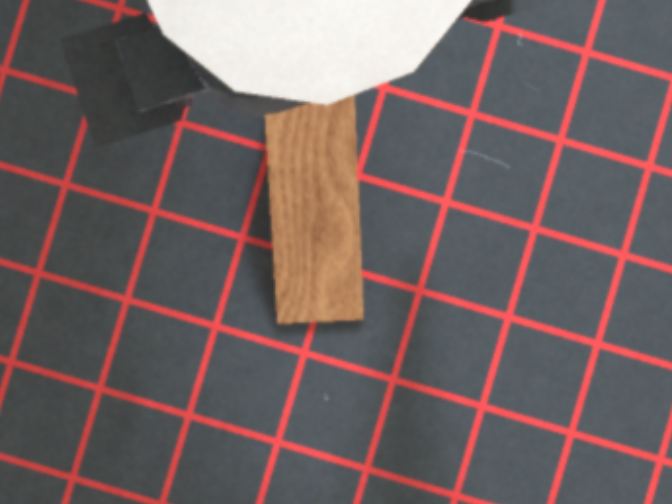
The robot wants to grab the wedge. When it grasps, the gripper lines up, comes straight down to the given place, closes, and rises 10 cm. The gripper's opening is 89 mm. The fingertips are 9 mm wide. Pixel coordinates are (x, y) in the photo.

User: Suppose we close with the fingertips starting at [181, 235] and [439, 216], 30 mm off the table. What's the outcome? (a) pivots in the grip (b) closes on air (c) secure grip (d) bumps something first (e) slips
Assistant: b
